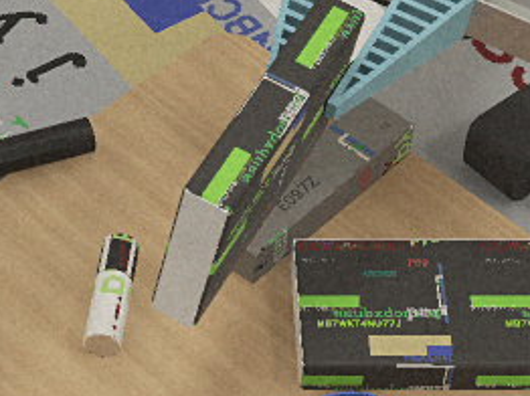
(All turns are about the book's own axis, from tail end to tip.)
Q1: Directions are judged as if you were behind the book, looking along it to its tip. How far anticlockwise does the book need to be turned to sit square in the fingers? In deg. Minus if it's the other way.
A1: -4
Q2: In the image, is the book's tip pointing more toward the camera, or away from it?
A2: toward
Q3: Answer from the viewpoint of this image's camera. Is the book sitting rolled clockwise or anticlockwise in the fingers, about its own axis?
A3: clockwise
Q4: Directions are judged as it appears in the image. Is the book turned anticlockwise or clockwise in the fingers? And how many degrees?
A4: clockwise, 4 deg
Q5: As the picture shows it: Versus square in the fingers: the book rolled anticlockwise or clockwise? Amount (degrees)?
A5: clockwise, 4 deg
